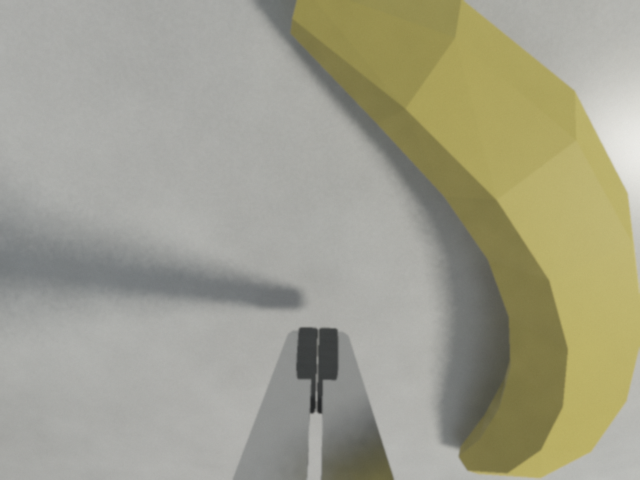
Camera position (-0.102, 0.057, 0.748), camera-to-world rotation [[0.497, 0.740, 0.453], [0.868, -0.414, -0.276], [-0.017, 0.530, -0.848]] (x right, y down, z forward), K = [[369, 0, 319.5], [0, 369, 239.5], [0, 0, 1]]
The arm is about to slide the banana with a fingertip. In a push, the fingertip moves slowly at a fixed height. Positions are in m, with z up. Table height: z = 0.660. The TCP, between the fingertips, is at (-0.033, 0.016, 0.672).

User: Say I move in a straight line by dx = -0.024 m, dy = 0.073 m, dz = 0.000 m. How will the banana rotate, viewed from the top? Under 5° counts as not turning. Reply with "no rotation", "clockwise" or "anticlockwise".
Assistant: clockwise

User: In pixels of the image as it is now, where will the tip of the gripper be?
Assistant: (570, 140)

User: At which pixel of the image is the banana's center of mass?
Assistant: (531, 307)

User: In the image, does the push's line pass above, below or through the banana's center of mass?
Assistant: Above it
